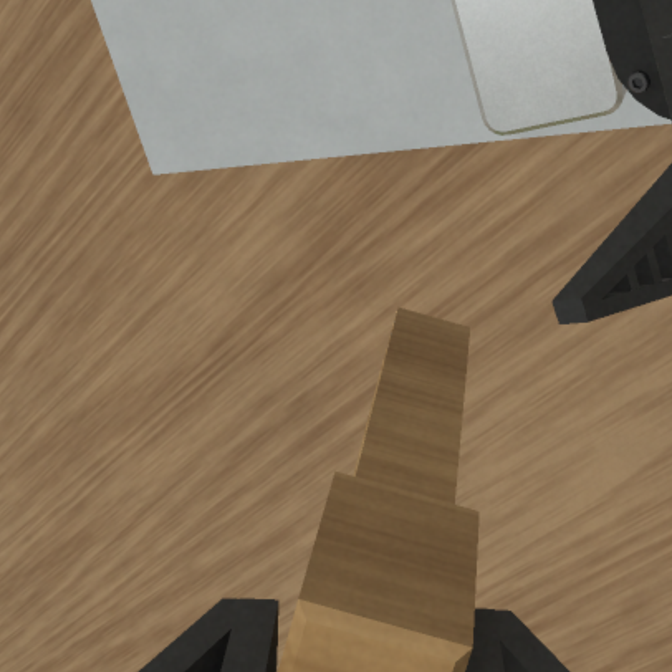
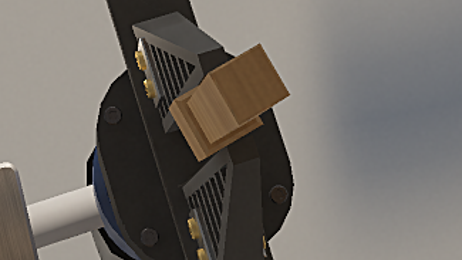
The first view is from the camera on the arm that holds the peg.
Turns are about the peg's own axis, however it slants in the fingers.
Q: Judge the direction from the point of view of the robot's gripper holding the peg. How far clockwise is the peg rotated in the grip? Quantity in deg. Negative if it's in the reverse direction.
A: 13
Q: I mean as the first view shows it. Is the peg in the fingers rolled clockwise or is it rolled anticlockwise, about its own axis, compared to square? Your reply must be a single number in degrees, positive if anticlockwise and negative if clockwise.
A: -13
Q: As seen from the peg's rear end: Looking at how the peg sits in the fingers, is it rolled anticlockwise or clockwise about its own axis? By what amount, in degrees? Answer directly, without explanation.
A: 13° clockwise
